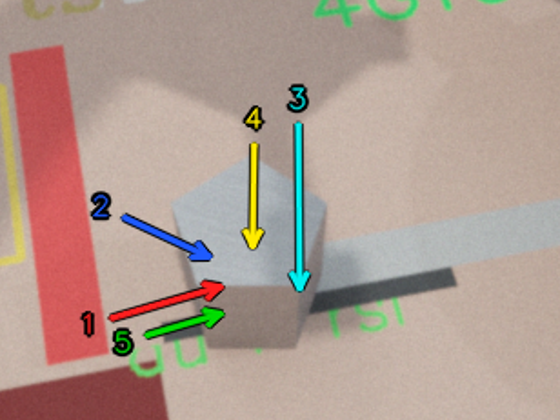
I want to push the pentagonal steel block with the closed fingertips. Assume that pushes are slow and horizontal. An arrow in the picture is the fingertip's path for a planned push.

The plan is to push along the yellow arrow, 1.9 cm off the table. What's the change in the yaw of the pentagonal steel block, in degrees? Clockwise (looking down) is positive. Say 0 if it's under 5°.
0
